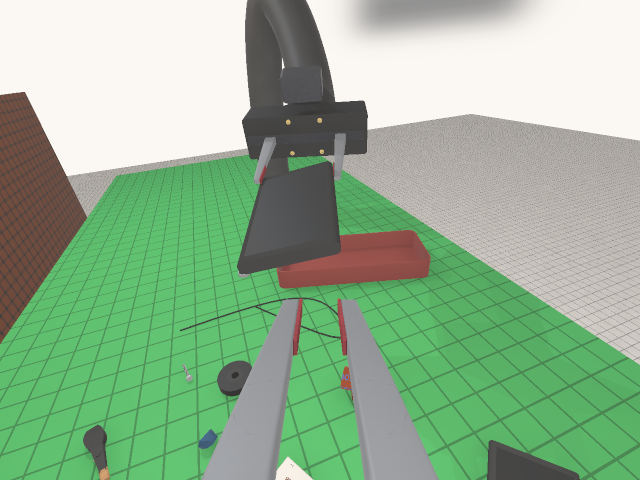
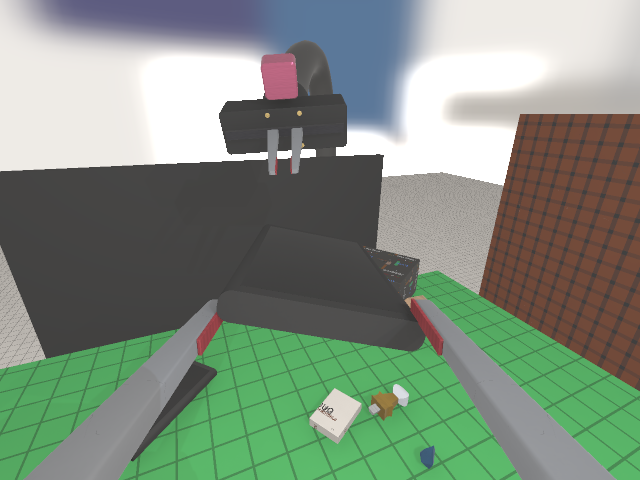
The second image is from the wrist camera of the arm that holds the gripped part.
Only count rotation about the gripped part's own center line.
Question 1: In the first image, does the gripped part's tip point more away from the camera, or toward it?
Toward
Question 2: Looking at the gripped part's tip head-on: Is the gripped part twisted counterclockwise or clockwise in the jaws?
Counterclockwise
